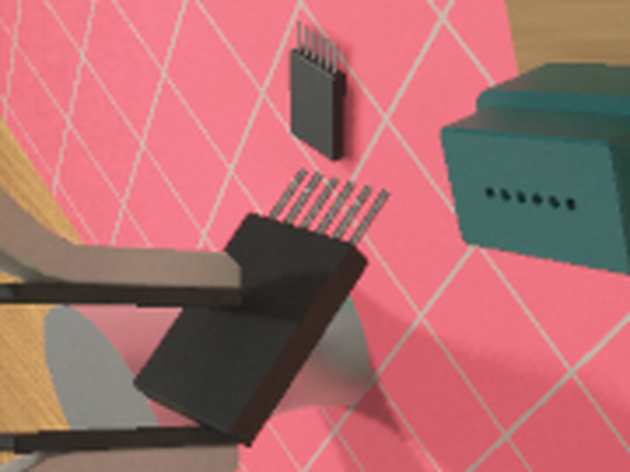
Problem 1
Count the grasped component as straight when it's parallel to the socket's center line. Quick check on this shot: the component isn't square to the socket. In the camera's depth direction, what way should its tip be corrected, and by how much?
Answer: Away from the camera, 12.3°

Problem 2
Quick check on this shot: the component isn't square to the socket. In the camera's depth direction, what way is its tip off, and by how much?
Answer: Toward the camera, 12.3°

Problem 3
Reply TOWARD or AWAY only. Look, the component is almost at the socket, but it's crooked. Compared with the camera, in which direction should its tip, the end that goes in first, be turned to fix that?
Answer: AWAY

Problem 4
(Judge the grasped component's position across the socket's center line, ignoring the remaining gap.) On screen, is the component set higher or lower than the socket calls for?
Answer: higher

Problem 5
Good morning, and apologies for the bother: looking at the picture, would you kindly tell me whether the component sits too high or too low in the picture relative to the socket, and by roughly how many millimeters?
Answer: Too high, by 10.0 mm

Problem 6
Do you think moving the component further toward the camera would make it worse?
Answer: No

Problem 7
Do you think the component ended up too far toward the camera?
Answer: No

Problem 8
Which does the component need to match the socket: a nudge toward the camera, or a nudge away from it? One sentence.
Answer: It needs a nudge toward the camera.

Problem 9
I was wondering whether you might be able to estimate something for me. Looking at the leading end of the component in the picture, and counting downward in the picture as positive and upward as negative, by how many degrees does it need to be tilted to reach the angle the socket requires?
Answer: +30.4°

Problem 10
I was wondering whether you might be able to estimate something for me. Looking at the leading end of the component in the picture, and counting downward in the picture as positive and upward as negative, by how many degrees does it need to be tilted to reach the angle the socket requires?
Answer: +30.4°
